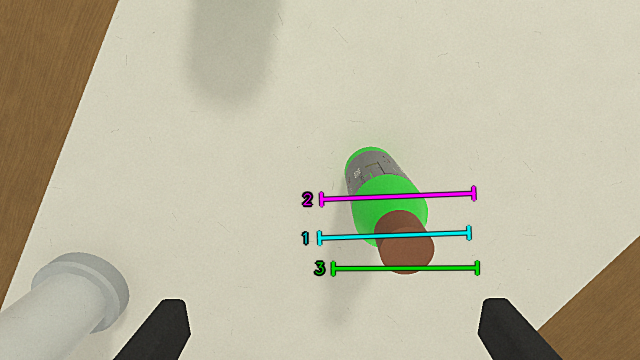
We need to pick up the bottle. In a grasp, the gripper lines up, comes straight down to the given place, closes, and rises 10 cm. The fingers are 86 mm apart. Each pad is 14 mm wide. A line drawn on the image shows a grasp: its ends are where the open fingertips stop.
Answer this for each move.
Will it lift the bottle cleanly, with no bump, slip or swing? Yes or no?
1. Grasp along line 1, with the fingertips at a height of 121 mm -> Yes
